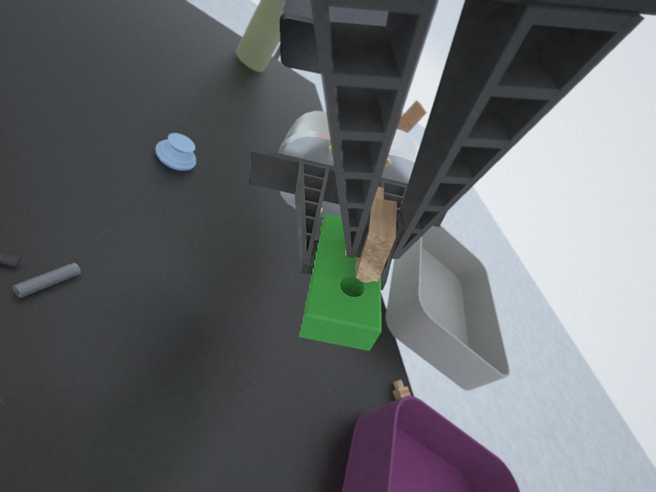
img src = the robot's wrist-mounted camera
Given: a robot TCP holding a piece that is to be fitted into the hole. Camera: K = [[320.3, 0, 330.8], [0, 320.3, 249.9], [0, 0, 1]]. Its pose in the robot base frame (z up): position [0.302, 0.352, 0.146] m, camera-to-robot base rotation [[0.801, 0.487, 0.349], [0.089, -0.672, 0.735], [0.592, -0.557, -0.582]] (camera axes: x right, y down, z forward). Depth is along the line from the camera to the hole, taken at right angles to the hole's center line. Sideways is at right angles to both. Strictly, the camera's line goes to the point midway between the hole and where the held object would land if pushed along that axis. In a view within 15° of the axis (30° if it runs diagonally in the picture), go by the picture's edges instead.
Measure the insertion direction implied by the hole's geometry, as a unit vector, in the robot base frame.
[0.42, 0.05, -0.91]
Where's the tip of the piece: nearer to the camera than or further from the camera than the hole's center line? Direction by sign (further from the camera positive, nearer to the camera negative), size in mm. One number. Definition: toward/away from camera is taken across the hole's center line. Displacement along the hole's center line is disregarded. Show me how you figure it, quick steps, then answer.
Tip at [365, 273], hole at [352, 286]
Gap along the axis ≈ 1.9 mm
Pushed straight in, it lands at [364, 275]
Its miss has a component of 14.4 px further from the camera
Scale that way ≈ 1.87 px/mm
Offset = 14.4 / 1.87 = 7.7 mm
Answer: 7.7
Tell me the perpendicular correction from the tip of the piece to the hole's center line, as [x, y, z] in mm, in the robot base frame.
[-4.0, -6.7, -2.2]
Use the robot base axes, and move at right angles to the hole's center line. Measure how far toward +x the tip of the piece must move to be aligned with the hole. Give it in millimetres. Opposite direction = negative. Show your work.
Move to the right ≈ -2.7 mm, along [0.88, -0.26, 0.40]
Move further from the camera ≈ -7.7 mm, along [0.22, 0.96, 0.15]
x: -2.7 × 0.88 + -7.7 × 0.22 = -4.1 mm
Answer: -4.1
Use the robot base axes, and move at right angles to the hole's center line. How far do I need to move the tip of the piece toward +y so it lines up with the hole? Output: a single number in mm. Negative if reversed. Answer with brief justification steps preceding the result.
Move to the right ≈ -2.7 mm, along [0.88, -0.26, 0.40]
Move further from the camera ≈ -7.7 mm, along [0.22, 0.96, 0.15]
y: -2.7 × -0.26 + -7.7 × 0.96 = -6.7 mm
Answer: -6.7
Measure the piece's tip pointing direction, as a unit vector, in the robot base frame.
[0.50, 0.20, -0.84]
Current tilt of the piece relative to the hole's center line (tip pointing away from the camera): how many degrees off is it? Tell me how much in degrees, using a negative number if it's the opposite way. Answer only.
10
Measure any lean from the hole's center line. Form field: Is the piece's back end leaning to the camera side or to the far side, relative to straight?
The back end leans 10° to the camera side.
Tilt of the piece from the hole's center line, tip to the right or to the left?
right
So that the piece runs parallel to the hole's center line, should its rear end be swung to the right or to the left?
right
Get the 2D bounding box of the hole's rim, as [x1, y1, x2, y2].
[340, 276, 364, 296]
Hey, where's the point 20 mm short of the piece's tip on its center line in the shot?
[374, 243]
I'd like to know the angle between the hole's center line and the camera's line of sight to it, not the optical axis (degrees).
40
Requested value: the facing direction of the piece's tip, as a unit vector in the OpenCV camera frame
[-0.08, 0.58, 0.81]
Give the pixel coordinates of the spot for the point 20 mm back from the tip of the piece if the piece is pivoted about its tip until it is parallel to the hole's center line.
[380, 238]
